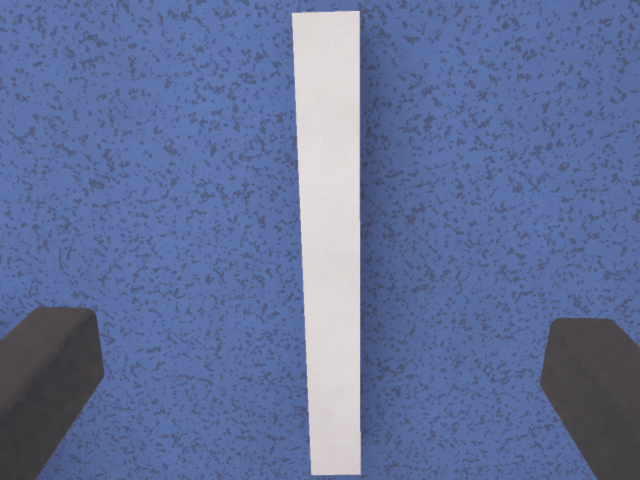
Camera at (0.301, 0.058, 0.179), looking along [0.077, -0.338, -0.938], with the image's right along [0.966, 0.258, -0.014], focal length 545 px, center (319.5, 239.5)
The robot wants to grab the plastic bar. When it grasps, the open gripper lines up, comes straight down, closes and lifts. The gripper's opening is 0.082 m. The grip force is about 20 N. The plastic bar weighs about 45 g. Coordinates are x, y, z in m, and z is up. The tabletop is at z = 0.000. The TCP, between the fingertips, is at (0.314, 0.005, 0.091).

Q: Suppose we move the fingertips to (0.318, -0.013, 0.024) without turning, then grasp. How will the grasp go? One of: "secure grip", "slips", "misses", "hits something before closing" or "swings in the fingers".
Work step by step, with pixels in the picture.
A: Open fingertips: (190, 283) and (451, 289)
Their height above the table: 0.024 m
Way in: clear.
Between the pads: nothing. They close 0.007 m short of it.
Answer: misses
